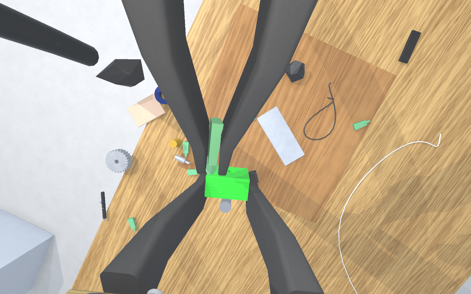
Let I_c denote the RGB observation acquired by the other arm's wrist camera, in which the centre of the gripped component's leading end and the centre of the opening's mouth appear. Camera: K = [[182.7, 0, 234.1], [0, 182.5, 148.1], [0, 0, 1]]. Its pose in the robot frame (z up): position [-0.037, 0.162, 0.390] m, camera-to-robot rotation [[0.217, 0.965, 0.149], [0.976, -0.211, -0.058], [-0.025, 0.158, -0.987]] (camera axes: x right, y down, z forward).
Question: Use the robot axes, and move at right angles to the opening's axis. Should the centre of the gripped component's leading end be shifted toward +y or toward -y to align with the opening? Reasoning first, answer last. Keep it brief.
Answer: Move to the right ≈ 15.1 mm, along [0.31, 0.95, -0.07]
Move away from the viewer ≈ 28.5 mm, along [-0.07, -0.05, -1.00]
y: 15.1 × 0.95 + 28.5 × -0.05 = 12.9 mm
Final answer: +y

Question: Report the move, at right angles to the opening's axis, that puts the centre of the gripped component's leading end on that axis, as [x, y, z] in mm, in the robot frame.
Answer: [2.7, 13.0, -29.4]

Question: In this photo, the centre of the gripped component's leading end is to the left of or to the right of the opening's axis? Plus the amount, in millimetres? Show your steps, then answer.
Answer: Tip at (210, 173), opening at (232, 171)
Gap along the axis ≈ 7.3 mm
Pushed straight in, it lands at (209, 184)
Its miss has a component of 21.7 px to the left
Scale that way ≈ 1.44 px/mm
Offset = 21.7 / 1.44 = 15.1 mm
Final answer: 15.1 mm left

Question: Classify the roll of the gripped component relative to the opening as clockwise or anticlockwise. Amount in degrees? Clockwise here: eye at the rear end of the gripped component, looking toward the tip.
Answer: Can't tell exactly from this view: probably between 11° clockwise and 31° anticlockwise. I'd look again from closer, or from another side.

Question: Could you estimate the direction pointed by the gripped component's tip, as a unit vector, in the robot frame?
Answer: [0.91, -0.37, -0.21]

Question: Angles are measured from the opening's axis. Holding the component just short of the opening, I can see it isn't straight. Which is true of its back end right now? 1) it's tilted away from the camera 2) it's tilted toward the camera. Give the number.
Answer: 2

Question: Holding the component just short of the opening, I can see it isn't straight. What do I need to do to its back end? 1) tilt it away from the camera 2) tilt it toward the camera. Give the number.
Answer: 1

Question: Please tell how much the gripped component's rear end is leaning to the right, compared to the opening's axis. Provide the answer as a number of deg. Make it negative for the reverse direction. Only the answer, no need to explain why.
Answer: 3

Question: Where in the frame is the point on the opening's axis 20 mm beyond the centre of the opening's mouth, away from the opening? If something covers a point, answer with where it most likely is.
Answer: (234, 145)

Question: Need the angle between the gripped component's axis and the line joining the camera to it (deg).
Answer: 60

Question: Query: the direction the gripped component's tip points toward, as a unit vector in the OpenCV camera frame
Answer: [-0.16, 0.92, 0.36]
